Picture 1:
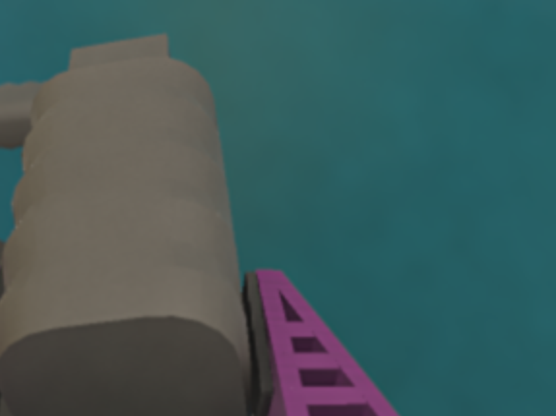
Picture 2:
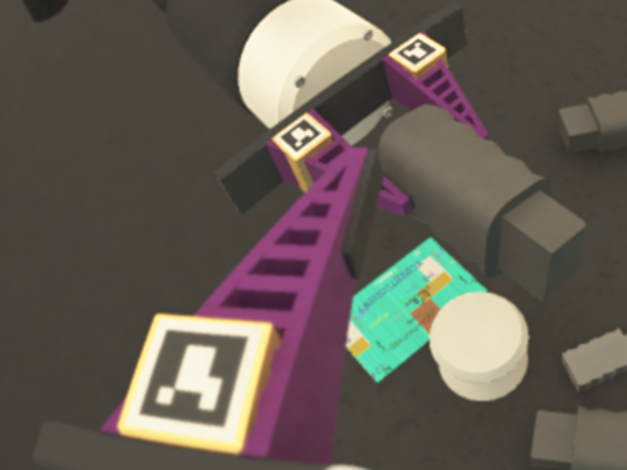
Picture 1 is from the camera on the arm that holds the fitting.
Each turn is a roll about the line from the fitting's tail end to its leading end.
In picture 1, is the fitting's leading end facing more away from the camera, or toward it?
Away
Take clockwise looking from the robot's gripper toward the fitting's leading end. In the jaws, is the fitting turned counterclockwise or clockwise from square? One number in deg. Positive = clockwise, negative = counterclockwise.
-12
